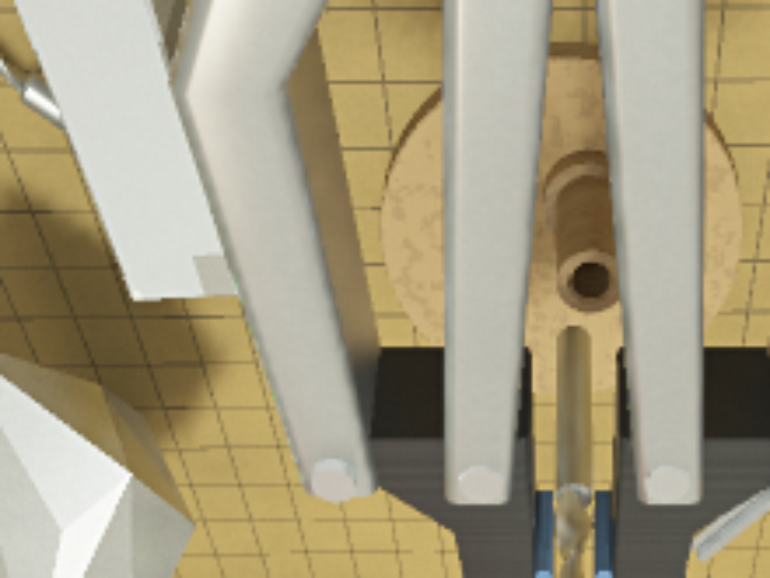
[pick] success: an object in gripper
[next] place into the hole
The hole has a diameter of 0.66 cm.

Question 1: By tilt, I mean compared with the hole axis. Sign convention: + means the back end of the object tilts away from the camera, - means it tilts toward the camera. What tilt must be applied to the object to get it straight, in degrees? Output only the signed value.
-2
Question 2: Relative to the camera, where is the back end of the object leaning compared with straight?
Away from the camera
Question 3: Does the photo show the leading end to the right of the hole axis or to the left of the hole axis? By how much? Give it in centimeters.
0.31 cm left
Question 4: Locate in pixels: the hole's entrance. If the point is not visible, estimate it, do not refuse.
(591, 282)
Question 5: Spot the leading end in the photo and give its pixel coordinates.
(573, 337)
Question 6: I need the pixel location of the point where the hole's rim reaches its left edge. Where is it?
(571, 283)
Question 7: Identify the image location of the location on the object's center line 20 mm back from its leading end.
(573, 428)
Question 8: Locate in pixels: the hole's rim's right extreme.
(611, 281)
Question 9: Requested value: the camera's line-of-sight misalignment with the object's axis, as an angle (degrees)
39
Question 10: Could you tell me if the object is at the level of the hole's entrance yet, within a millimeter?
No
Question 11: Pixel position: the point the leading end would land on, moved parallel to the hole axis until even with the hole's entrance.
(572, 289)
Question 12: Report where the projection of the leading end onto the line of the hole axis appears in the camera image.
(593, 330)
